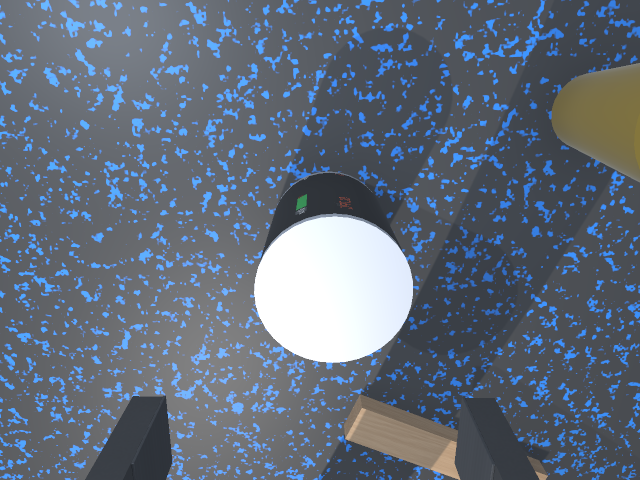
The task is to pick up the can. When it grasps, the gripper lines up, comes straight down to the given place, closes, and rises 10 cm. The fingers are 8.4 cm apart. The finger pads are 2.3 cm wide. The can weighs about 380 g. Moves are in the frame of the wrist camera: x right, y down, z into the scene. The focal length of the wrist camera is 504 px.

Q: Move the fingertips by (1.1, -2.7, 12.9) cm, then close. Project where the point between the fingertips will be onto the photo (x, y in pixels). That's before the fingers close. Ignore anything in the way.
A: (337, 291)

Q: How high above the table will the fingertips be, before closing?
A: 7.2 cm

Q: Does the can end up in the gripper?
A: Yes.
